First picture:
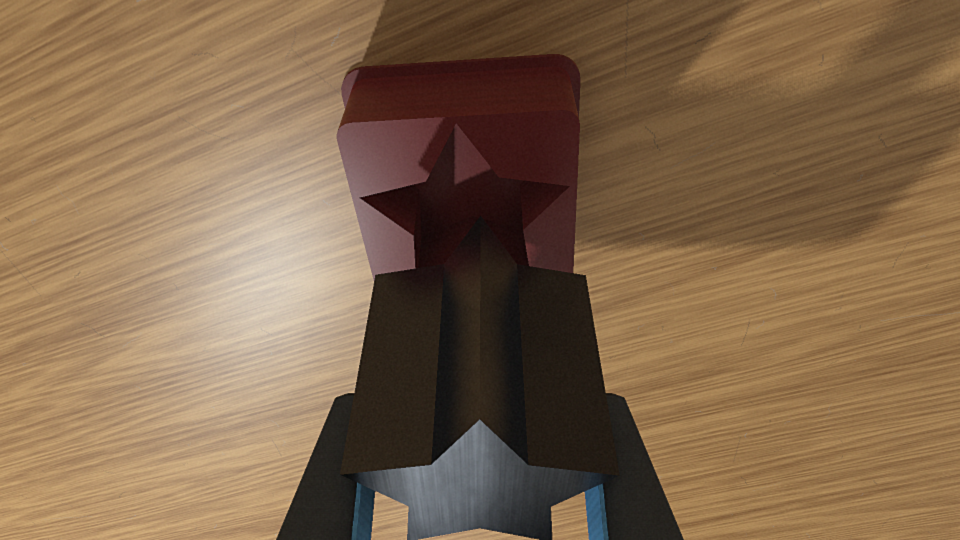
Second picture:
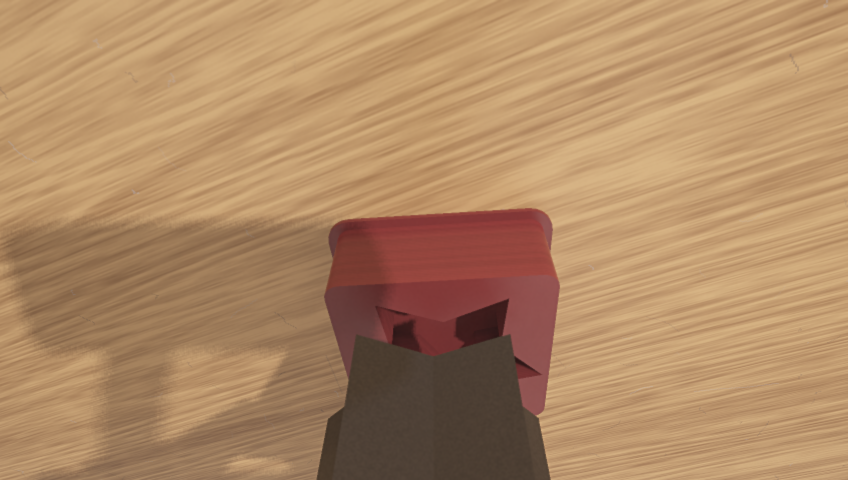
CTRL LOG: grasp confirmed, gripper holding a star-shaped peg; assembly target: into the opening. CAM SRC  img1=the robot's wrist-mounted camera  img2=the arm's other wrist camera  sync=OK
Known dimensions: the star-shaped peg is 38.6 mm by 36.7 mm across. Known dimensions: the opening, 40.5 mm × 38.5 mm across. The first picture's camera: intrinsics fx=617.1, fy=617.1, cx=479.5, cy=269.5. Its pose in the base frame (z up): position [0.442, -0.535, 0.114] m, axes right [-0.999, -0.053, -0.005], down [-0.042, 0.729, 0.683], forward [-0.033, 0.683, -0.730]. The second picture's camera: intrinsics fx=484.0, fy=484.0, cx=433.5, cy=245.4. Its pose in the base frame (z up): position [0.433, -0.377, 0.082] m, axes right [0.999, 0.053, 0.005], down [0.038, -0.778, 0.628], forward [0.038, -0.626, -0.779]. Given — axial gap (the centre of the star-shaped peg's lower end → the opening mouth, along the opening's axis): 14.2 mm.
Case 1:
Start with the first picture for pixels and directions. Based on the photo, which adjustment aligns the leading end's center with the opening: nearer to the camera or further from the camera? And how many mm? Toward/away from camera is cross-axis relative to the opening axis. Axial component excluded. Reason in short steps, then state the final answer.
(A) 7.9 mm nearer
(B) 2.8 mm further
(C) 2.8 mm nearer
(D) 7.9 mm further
The first picture: leading end at [480, 298], opening at [466, 219]
The second picture: leading end at [433, 397], opening at [446, 360]
Let g be the gap along the axis, d the offset away from the first picture's camera, and s the offset to the right in the first picture
s ≈ 3.0 mm
In the first picture it looks 14.9 mm out along the axis: 0.62 g + 0.78 d - 0.02 s = 14.9
In the second picture it looks 6.3 mm out along the axis: 0.79 g - 0.61 d - 0.04 s = 6.3
Solving: g = 14.2 mm, d = 7.9 mm
=> A

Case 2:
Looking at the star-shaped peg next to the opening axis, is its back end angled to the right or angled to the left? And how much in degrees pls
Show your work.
Leading end at [480, 298]
30 mm back along its center line: [479, 439]
If it were straight, that would be at [479, 437]
The difference has a component of 0.4 px to the right
At about 6.45 px/mm, that's 0.4 / 6.45 = 0.1 mm
Its back end leans asin(0.1 / 30) = 0° that way
=> 0°

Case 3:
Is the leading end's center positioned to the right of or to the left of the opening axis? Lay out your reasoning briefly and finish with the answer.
Leading end at [480, 298], opening at [466, 219]
Gap along the axis ≈ 14.2 mm
Pushed straight in, it lands at [480, 249]
Its miss has a component of 14.9 px to the right
Scale that way ≈ 4.93 px/mm
Offset = 14.9 / 4.93 = 3.0 mm
=> right

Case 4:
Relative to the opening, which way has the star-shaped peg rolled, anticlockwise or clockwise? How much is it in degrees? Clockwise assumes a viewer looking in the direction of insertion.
4° clockwise

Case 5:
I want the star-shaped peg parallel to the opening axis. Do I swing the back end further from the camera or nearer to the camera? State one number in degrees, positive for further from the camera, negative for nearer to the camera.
-1

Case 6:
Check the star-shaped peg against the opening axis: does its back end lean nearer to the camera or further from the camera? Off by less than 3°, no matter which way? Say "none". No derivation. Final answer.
none
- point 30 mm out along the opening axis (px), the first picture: [462, 333]
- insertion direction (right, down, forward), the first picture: [0.01, -0.68, 0.73]
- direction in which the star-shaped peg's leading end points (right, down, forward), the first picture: [0.00, -0.70, 0.71]
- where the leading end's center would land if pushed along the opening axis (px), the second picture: [433, 335]

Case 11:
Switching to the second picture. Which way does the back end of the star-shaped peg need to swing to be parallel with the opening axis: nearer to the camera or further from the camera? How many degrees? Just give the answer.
1° further
